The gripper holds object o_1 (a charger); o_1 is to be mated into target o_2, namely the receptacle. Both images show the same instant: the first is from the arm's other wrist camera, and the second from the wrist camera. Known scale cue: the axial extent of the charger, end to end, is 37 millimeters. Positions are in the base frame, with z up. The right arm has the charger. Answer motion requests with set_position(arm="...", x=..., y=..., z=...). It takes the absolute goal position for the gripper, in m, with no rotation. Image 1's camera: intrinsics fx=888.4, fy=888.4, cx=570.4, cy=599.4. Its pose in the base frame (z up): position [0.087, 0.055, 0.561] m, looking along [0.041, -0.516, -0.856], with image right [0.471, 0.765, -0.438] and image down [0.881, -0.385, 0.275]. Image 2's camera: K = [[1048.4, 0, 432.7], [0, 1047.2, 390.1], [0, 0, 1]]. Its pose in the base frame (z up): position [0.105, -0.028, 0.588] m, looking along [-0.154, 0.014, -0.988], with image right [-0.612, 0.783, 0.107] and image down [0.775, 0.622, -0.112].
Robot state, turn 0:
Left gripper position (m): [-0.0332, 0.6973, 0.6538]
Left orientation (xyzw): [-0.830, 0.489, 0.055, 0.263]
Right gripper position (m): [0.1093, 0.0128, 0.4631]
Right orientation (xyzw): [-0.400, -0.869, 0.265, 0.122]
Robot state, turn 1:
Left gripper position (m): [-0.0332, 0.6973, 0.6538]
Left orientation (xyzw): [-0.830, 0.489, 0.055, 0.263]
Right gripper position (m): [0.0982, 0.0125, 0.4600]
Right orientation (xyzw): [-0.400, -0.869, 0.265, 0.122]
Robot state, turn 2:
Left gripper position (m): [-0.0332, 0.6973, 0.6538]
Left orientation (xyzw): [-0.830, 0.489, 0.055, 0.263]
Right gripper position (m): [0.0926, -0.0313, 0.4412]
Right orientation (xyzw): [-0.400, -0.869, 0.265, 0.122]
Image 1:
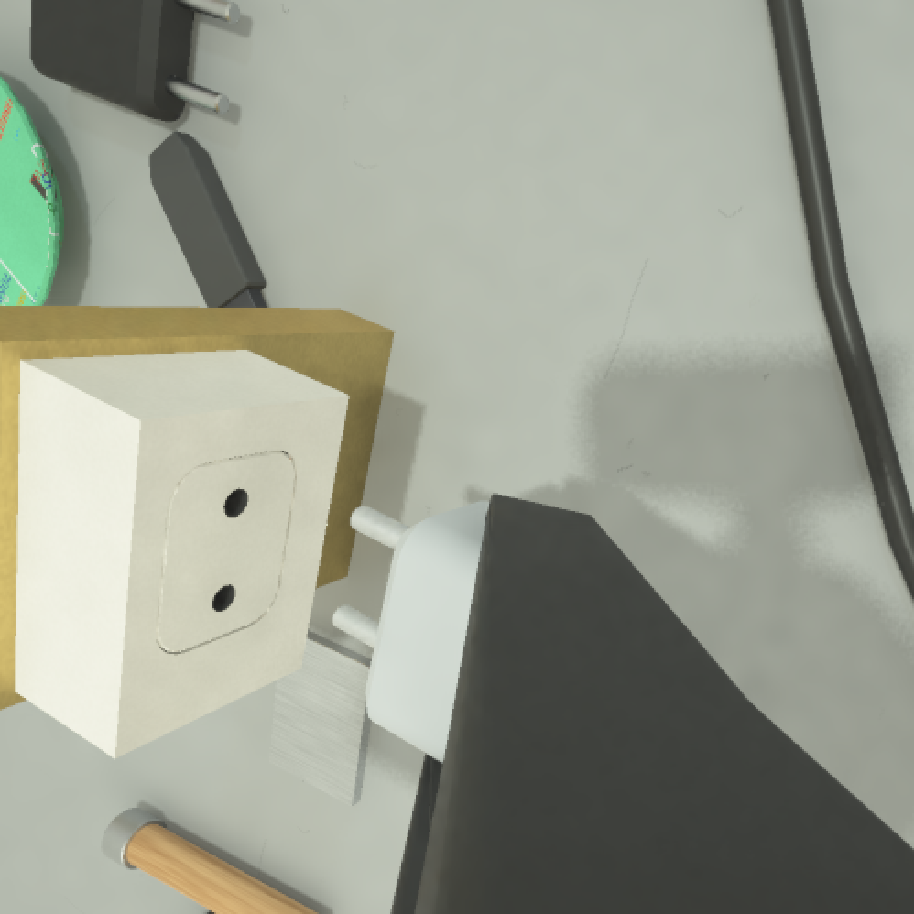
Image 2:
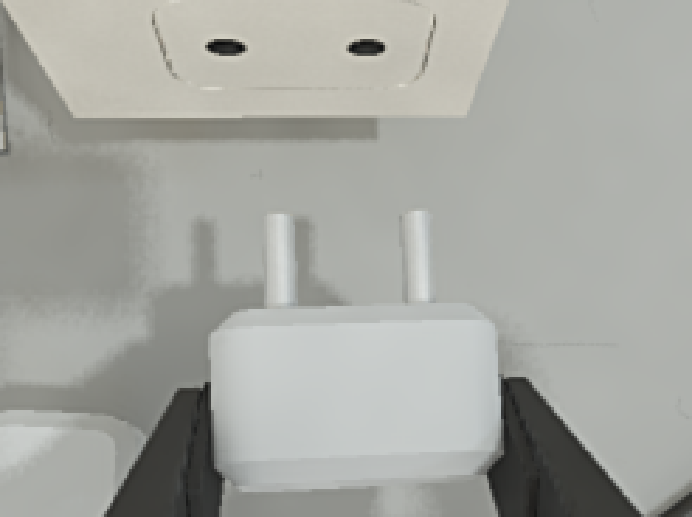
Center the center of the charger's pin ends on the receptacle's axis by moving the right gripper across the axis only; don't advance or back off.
set_position(arm="right", x=0.0966, y=-0.0360, z=0.4453)

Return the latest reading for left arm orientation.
[-0.830, 0.489, 0.055, 0.263]
